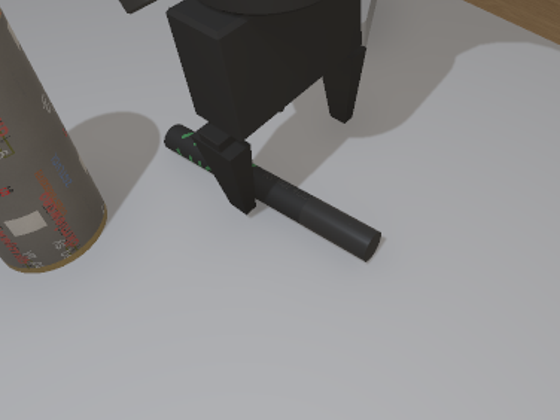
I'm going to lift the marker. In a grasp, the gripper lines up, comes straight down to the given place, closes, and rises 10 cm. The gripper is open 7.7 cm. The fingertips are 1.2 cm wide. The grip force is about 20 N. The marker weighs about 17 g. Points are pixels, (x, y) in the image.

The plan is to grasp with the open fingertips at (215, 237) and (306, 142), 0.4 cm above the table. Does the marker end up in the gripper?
Yes.
